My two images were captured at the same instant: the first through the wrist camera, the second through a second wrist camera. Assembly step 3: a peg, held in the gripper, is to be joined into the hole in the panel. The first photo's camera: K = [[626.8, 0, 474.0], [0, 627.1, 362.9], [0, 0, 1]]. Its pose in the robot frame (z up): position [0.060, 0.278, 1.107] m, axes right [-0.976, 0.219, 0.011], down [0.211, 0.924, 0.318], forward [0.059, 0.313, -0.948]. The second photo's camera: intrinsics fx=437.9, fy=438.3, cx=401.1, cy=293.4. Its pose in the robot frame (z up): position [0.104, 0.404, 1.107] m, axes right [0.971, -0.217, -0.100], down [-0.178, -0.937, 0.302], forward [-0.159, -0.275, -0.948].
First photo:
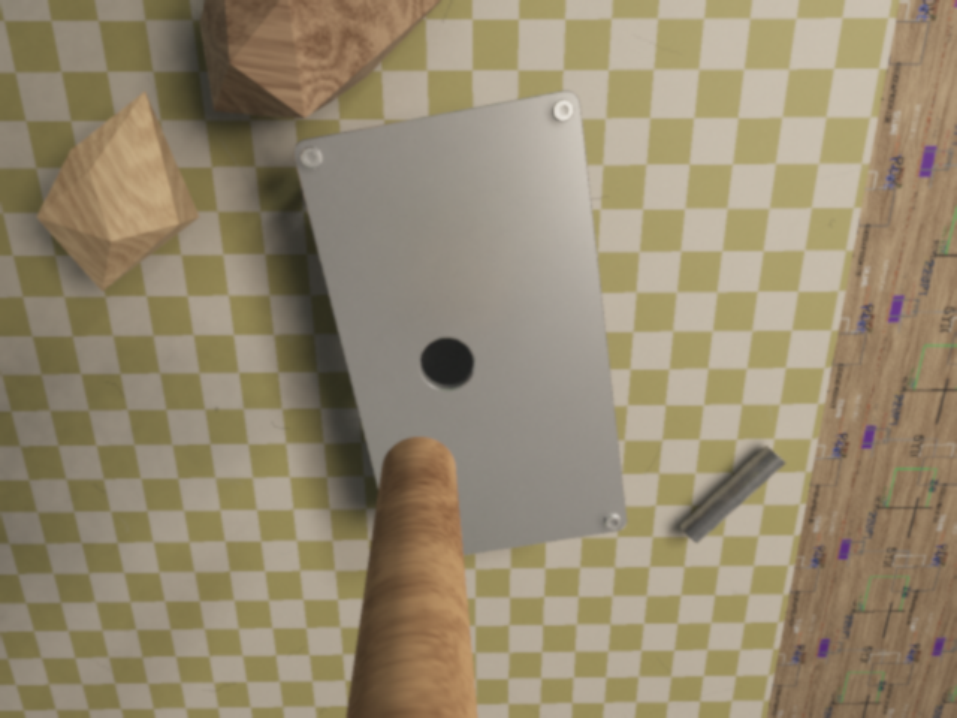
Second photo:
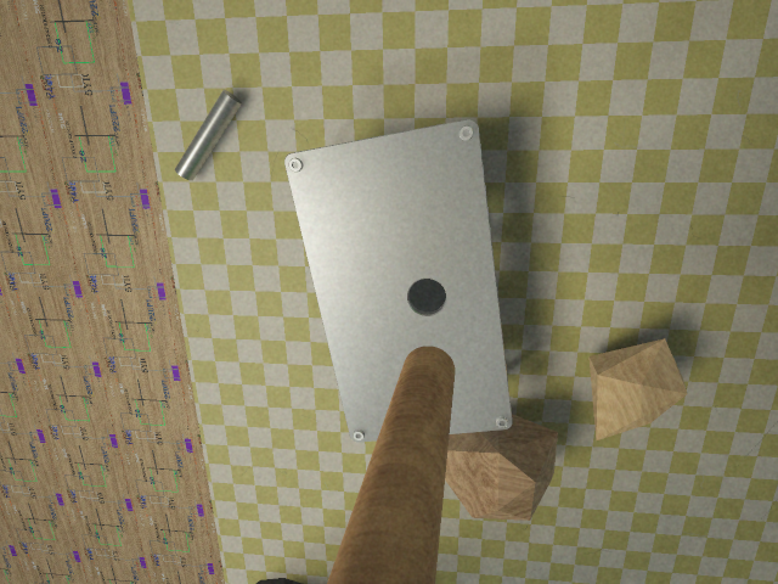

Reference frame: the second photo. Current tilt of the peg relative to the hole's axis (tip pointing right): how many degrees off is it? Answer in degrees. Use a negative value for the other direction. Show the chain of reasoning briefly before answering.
Tip at (429, 369)
50 mm back along its center line: (405, 477)
If it were straight, that would be at (419, 480)
The difference has a component of 14.2 px left
At about 4.75 px/mm, that's 14.2 / 4.75 = 3.0 mm
Its back end leans asin(3.0 / 50) = 3° that way, so its tip points right
So: 3
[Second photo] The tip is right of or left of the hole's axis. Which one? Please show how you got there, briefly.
Tip at (429, 369), hole at (427, 297)
Gap along the axis ≈ 74.3 mm
Pushed straight in, it lands at (435, 297)
Its miss has a component of 8.2 px right
Scale that way ≈ 2.09 px/mm
Offset = 8.2 / 2.09 = 3.9 mm
So: Right
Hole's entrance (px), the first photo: (446, 364)
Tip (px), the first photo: (418, 470)
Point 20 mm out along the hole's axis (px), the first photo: (444, 385)
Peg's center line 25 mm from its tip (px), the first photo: (417, 535)
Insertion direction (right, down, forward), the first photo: [-0.01, -0.32, 0.95]
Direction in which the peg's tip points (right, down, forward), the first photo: [-0.07, -0.32, 0.94]
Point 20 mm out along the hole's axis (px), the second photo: (425, 311)
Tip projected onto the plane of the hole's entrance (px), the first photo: (435, 364)
